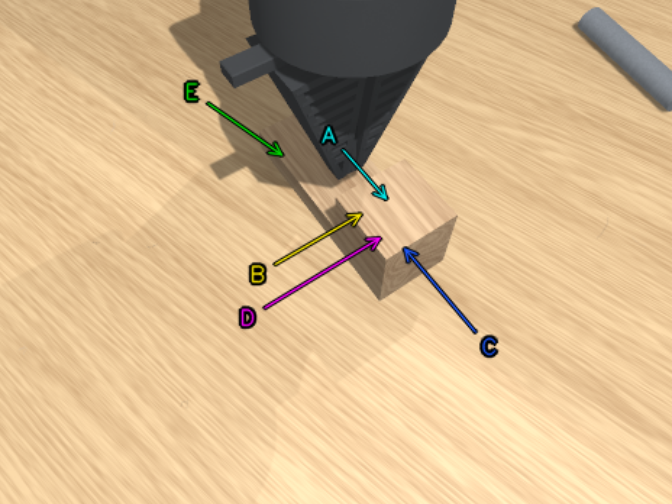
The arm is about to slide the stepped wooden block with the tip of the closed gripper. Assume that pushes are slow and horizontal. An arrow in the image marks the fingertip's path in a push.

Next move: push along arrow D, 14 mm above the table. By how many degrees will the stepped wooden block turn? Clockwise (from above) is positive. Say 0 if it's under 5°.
-25
